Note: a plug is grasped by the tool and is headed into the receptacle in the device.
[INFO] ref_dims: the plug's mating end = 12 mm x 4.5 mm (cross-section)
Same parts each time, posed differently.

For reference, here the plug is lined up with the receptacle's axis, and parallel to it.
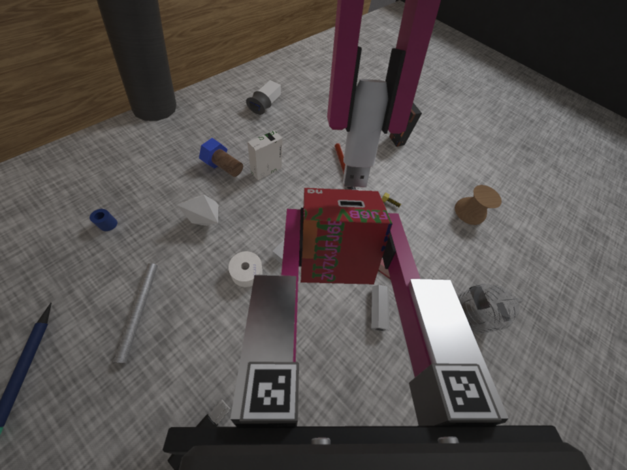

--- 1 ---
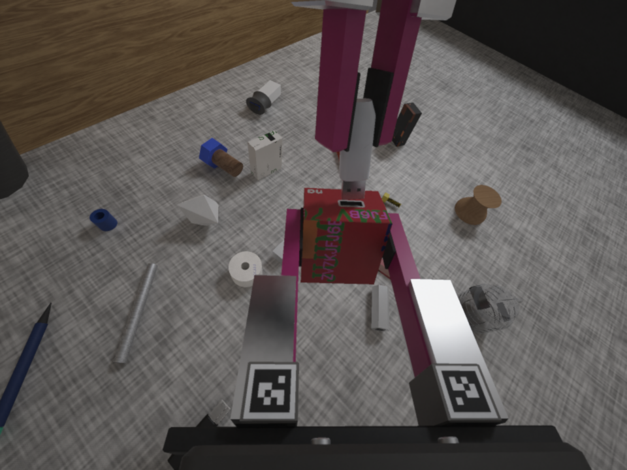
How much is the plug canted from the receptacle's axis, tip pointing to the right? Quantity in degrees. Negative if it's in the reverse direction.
5
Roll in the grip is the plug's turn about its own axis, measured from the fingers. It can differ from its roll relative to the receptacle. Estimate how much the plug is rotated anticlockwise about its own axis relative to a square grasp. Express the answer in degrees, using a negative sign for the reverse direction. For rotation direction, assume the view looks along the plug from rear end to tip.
-25
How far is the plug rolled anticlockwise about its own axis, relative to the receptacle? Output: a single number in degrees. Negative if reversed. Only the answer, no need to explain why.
2
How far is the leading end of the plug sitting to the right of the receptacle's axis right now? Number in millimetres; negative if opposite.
0
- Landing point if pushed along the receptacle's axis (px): (351, 203)

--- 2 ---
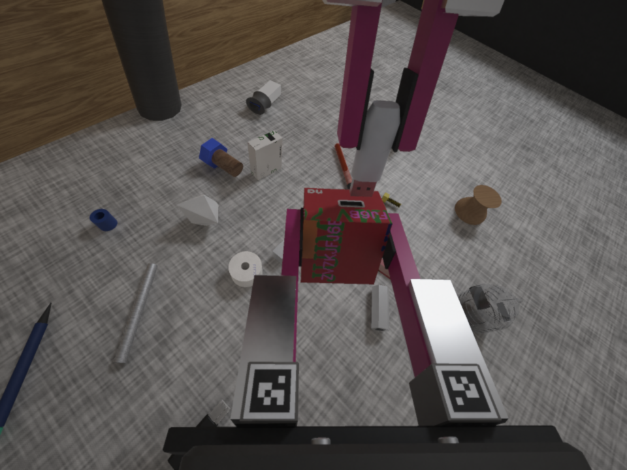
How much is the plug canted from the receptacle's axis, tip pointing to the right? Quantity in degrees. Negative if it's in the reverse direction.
-4
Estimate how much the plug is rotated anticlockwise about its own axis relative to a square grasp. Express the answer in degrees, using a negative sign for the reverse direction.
2
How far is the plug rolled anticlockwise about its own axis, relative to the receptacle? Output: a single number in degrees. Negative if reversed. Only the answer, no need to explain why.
2
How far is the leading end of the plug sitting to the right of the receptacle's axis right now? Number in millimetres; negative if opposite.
4
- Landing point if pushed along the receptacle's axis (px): (358, 202)

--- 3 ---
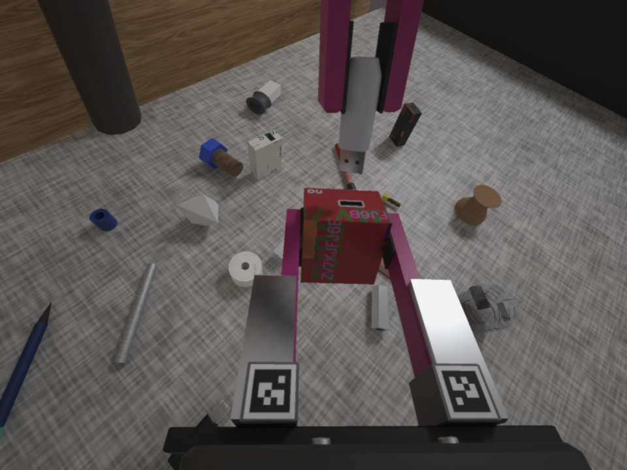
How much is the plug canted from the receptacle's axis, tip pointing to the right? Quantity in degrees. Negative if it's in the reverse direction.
2
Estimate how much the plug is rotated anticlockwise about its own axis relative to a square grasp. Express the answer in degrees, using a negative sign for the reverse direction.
-25
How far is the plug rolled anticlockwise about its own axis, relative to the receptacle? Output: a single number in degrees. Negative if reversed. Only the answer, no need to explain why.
-18
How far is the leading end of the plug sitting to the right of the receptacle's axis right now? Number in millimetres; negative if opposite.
-3
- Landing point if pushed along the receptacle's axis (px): (346, 203)

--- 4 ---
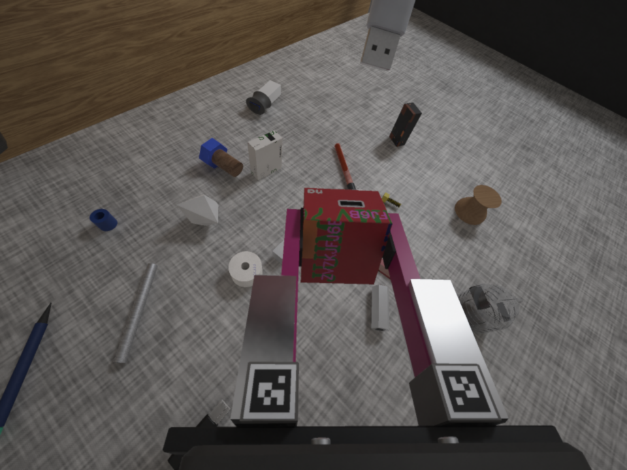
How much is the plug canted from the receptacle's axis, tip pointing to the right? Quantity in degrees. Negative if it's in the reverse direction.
-7
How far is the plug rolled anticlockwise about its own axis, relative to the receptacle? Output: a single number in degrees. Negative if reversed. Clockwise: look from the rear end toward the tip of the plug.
-1
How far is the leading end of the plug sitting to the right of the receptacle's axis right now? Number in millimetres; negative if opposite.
0
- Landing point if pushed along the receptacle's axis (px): (350, 202)

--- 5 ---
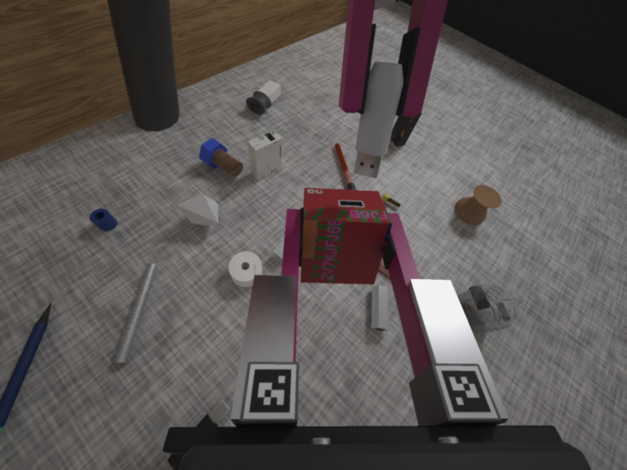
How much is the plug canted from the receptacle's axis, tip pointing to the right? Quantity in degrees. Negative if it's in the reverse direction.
0
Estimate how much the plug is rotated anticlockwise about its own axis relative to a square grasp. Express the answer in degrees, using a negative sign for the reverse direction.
-26
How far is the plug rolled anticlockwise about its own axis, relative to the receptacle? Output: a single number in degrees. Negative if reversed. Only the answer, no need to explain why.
-26
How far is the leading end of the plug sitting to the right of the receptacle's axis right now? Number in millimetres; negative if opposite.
5
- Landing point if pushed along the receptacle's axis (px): (360, 204)

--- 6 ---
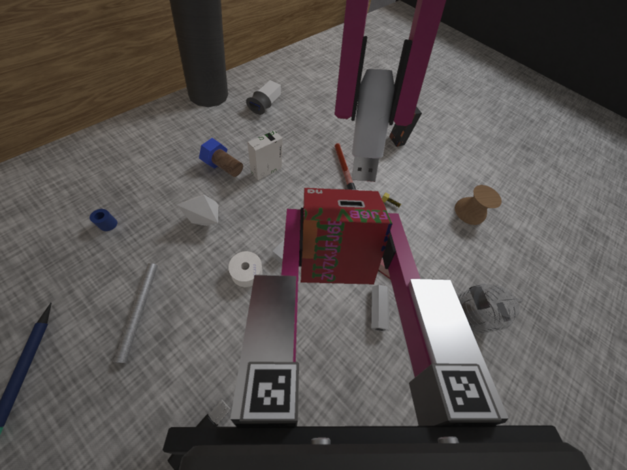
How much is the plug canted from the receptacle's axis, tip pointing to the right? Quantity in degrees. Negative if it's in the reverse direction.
3
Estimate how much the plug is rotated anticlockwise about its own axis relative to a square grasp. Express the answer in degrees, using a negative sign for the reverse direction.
0
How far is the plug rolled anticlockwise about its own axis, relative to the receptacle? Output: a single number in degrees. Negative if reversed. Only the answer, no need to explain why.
-11
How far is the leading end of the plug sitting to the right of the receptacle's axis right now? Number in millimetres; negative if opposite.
4
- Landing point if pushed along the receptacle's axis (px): (358, 205)

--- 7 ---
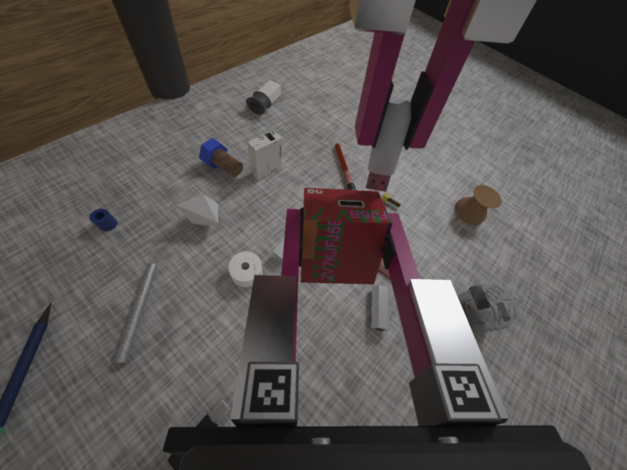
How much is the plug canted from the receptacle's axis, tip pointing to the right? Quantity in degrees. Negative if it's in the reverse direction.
-1
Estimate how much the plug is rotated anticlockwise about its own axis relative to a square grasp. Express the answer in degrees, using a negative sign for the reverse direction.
-13
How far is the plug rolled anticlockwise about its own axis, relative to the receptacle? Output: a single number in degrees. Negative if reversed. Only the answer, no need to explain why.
-14
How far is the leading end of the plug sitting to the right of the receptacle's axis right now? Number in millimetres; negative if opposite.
12
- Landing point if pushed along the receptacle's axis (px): (375, 192)
